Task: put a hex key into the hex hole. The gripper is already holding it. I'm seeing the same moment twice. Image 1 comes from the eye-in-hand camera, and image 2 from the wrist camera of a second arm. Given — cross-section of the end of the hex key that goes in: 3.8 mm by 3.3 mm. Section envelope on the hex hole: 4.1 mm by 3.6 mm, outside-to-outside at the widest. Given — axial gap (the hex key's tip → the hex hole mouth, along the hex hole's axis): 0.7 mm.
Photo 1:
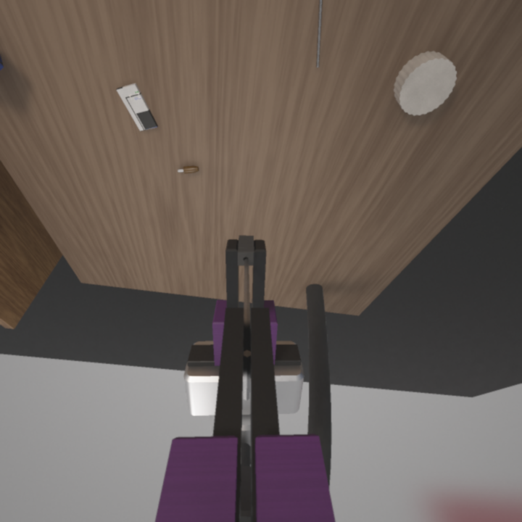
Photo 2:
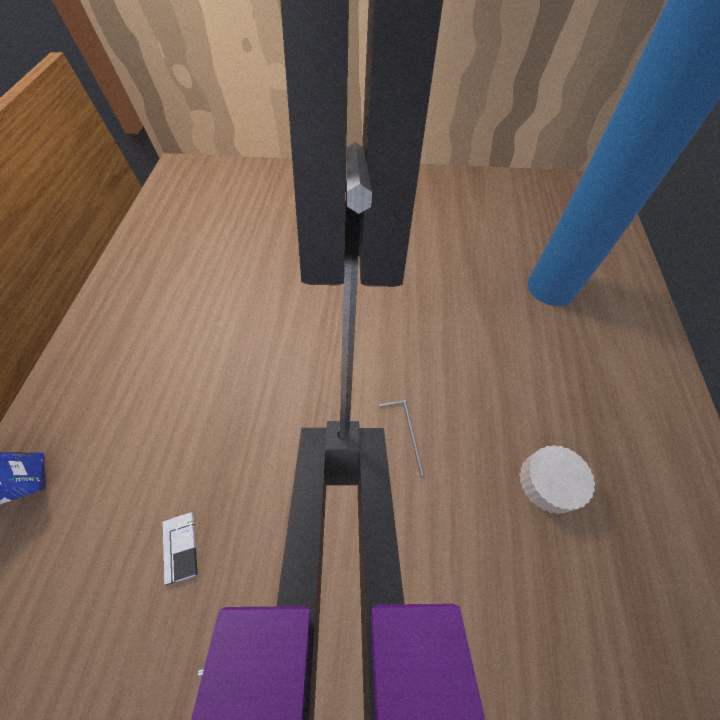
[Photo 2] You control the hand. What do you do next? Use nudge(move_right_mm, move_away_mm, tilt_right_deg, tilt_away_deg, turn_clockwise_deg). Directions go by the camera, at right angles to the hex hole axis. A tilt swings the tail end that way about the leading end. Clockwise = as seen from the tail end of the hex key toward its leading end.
nudge(-0.5, 0.9, 0, -4, 0)
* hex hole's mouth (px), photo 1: (245, 259)
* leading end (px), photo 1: (246, 260)
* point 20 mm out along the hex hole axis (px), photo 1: (245, 276)
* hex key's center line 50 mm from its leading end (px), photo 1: (246, 306)
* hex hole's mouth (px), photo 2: (342, 434)
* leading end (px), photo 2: (344, 435)
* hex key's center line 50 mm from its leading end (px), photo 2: (349, 306)
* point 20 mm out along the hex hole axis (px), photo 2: (343, 395)
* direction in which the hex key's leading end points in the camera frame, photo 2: [-0.05, 0.78, 0.63]
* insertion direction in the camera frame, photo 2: [-0.04, 0.73, 0.69]
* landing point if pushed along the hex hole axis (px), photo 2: (344, 436)
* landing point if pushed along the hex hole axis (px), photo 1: (246, 260)
